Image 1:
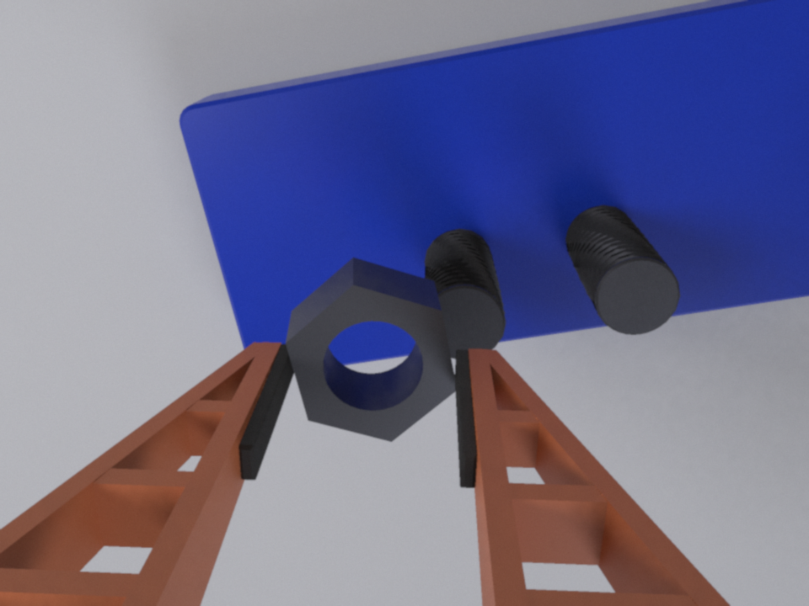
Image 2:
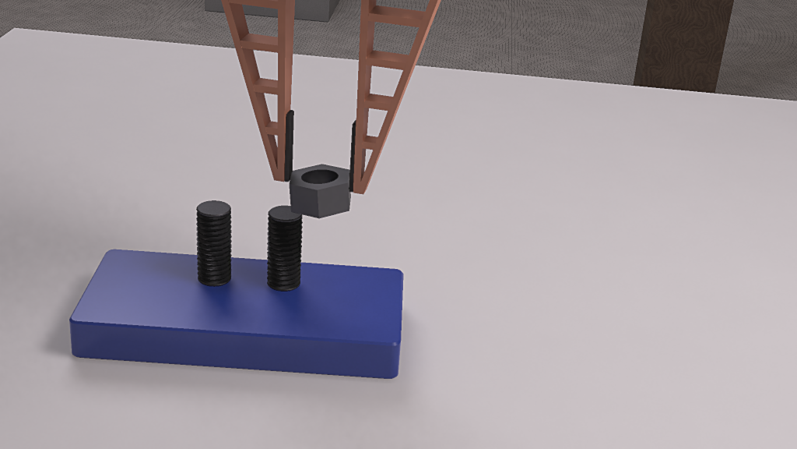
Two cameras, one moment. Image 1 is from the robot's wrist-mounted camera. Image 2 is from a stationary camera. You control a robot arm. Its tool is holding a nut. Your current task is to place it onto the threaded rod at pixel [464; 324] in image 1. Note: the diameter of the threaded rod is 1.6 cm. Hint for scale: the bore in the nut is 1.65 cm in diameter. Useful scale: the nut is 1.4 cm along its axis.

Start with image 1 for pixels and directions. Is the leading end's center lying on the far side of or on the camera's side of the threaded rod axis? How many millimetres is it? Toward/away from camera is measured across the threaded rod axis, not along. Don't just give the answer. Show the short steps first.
Image 1: leading end at (371, 332), threaded rod at (464, 324)
Image 2: leading end at (321, 204), threaded rod at (285, 212)
Let g be the gap along the axis, d the offset away from image 1's camera, and s the offset to the right in image 1
s ≈ -16.9 mm
In image 1 it looks 0.1 mm out along the axis: 0.4 g + 0.91 d + 0.13 s = 0.1
In image 2 it looks 3.7 mm out along the axis: 0.9 g + 0.42 d + 0.14 s = 3.7
Solving: g = 7.0 mm, d = -0.6 mm
Answer: camera's side, 0.6 mm

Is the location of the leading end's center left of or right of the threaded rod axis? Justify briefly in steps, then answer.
Leading end at (371, 332), threaded rod at (464, 324)
Gap along the axis ≈ 7.1 mm
Pushed straight on, it lands at (374, 317)
Its miss has a component of 90.0 px left
Scale that way ≈ 5.32 px/mm
Offset = 90.0 / 5.32 = 16.9 mm
Answer: left

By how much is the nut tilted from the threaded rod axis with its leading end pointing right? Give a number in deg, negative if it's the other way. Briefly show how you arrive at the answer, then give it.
Leading end at (371, 332)
10 mm back along its center line: (372, 357)
If it were straight, that would be at (367, 356)
The difference has a component of 5.6 px right
At about 5.94 px/mm, that's 5.6 / 5.94 = 0.9 mm
Its rear end leans asin(0.9 / 10) = 5° that way, so its leading end points left
Answer: -5

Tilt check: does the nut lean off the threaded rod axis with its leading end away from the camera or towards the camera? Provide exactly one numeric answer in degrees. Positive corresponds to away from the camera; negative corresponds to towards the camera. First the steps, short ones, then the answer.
Leading end at (371, 332)
10 mm back along its center line: (372, 357)
If it were straight, that would be at (367, 356)
The difference has a component of 0.2 px away from the camera
At about 5.34 px/mm, that's 0.2 / 5.34 = 0.0 mm
Its rear end leans asin(0.0 / 10) = 0° that way
Answer: 0
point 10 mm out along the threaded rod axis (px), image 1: (466, 347)
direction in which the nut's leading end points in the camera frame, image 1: [-0.06, -0.39, 0.92]
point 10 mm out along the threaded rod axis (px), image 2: (285, 192)
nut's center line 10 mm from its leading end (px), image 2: (320, 184)
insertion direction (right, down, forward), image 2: [-0.07, 0.89, 0.45]
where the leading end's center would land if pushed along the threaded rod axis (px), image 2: (320, 219)

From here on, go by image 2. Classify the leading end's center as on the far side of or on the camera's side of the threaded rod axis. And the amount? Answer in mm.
camera's side, 5.6 mm

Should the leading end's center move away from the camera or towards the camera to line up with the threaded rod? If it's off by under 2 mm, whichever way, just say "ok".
away
